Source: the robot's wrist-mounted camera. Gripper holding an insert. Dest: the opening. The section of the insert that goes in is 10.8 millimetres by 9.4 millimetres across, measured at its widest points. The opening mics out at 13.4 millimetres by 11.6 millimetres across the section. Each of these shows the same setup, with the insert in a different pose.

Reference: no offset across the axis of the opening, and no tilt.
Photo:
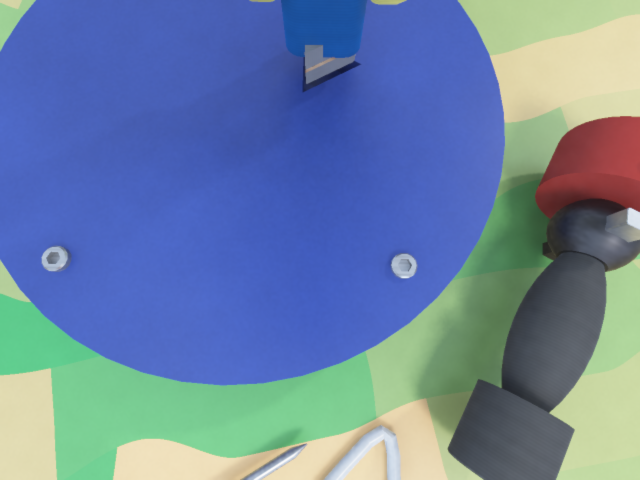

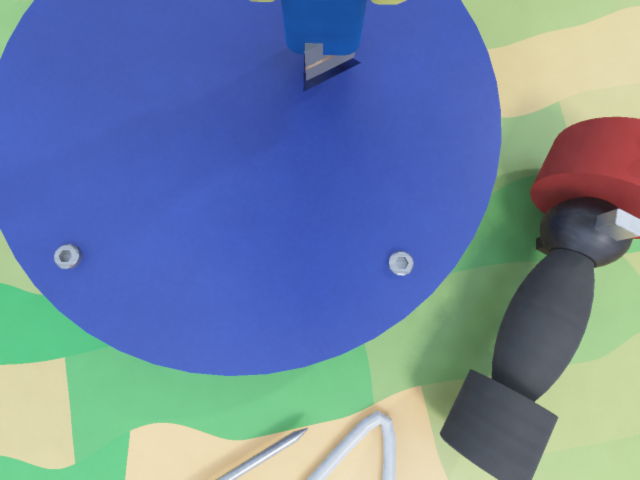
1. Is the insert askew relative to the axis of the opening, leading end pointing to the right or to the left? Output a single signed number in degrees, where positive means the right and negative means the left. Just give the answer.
0.0
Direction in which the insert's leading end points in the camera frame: [-0.01, 0.17, 0.98]

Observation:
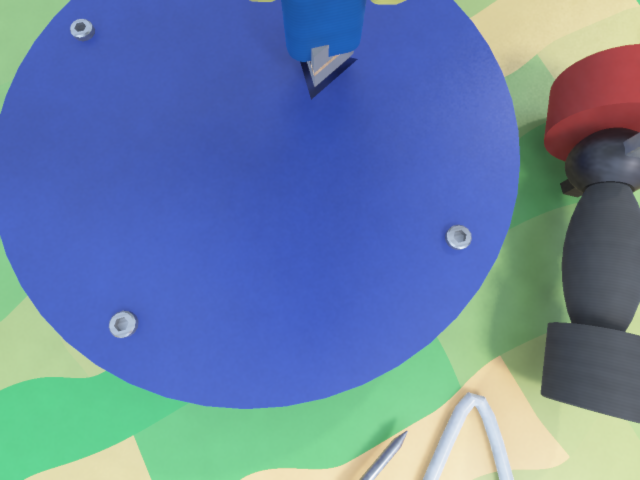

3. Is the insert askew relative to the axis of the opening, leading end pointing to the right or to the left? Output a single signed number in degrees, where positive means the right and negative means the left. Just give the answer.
+0.1
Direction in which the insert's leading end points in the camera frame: [-0.01, 0.23, 0.97]

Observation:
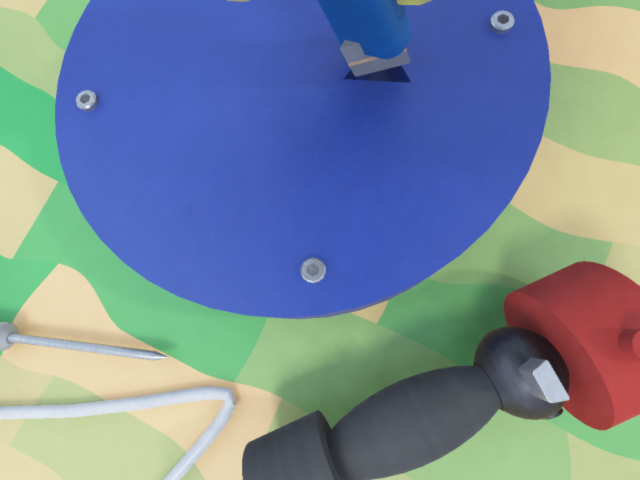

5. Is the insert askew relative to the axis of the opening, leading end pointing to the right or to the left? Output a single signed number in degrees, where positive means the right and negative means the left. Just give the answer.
+18.9
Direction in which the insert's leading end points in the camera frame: [0.41, 0.21, 0.89]

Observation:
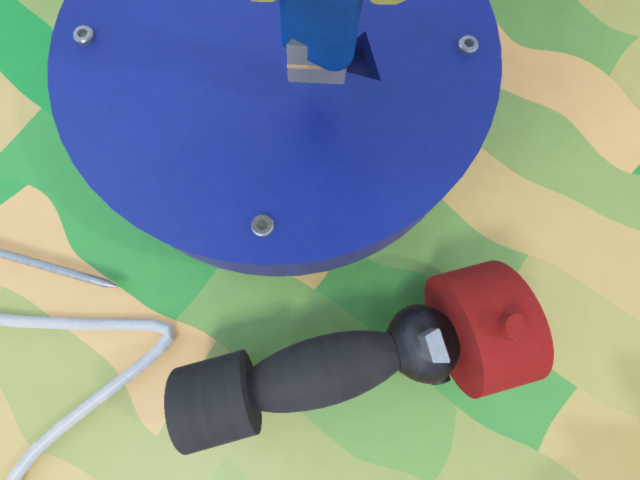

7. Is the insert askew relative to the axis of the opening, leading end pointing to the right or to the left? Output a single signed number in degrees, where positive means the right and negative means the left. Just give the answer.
-1.8
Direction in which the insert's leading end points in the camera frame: [-0.05, 0.35, 0.93]

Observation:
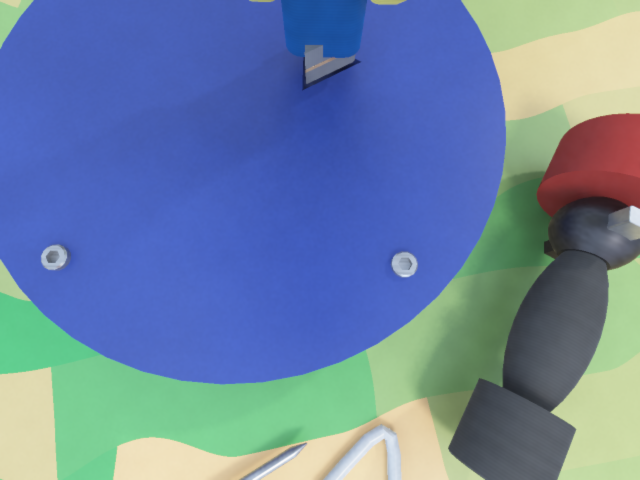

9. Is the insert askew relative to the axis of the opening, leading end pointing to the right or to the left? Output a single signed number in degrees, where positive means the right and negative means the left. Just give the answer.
-0.2
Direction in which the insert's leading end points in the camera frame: [-0.01, 0.22, 0.97]
